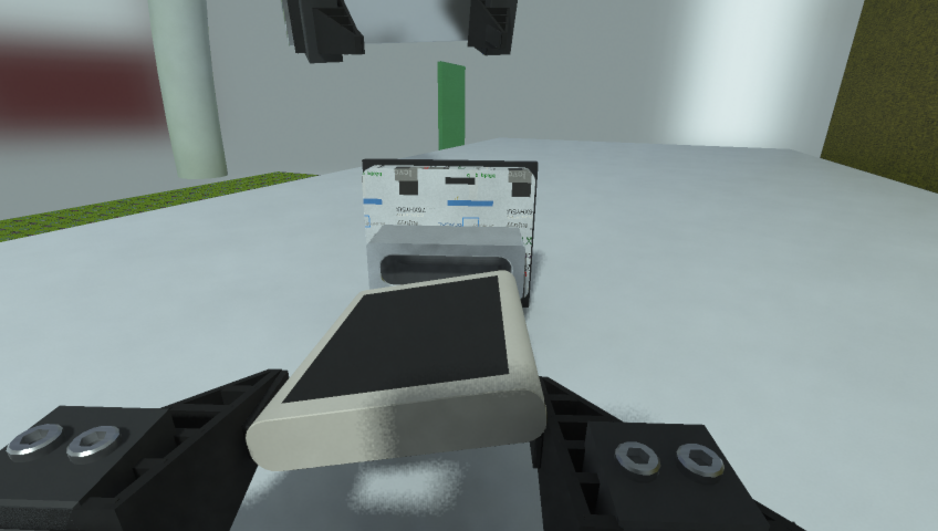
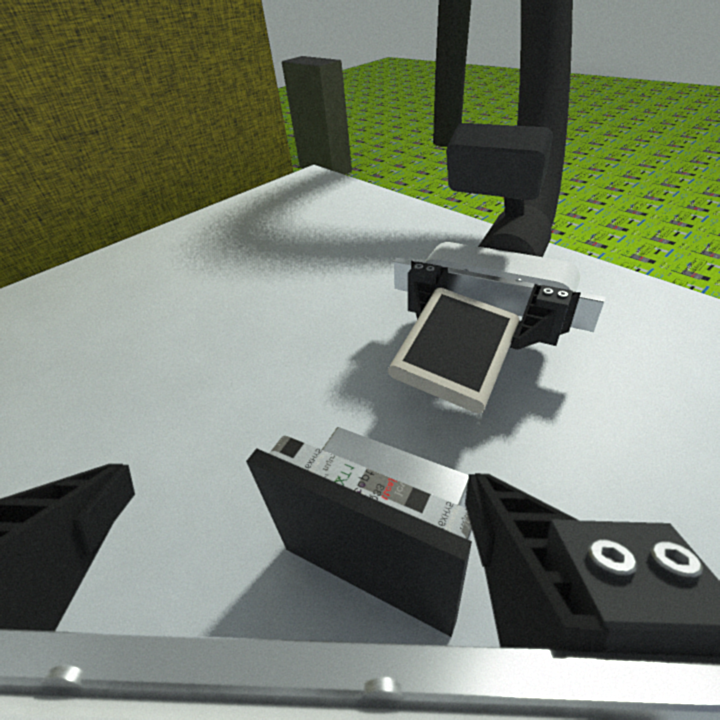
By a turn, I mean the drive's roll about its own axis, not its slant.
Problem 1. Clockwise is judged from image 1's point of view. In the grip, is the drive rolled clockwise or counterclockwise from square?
counterclockwise
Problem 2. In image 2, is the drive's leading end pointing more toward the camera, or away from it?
toward
